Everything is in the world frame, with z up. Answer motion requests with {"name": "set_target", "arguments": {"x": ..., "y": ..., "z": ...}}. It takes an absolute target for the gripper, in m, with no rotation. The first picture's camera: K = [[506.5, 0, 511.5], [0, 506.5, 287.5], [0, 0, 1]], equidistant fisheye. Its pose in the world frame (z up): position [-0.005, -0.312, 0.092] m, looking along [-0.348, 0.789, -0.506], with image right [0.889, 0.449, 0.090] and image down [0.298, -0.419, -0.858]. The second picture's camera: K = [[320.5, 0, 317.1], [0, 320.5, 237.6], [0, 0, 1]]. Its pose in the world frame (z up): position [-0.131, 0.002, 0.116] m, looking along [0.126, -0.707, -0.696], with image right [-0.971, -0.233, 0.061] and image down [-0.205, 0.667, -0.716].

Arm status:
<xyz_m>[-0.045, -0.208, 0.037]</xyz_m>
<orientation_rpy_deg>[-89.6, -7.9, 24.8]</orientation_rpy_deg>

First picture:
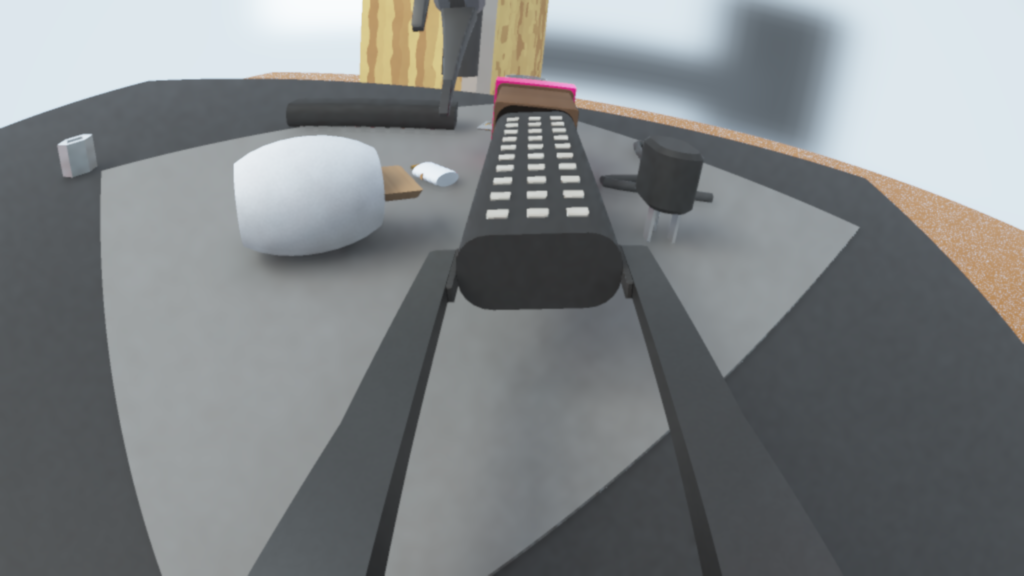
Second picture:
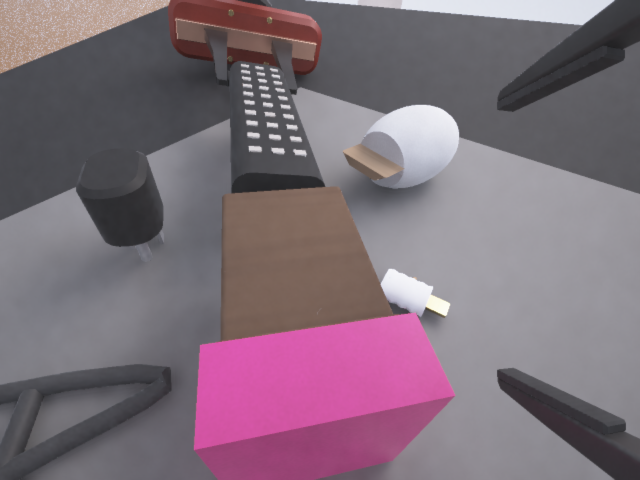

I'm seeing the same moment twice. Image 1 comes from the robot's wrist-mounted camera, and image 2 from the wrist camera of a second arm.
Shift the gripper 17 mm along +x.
{"name": "set_target", "arguments": {"x": -0.028, "y": -0.208, "z": 0.037}}
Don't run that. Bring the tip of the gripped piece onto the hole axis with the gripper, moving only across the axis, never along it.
{"name": "set_target", "arguments": {"x": -0.045, "y": -0.208, "z": 0.037}}
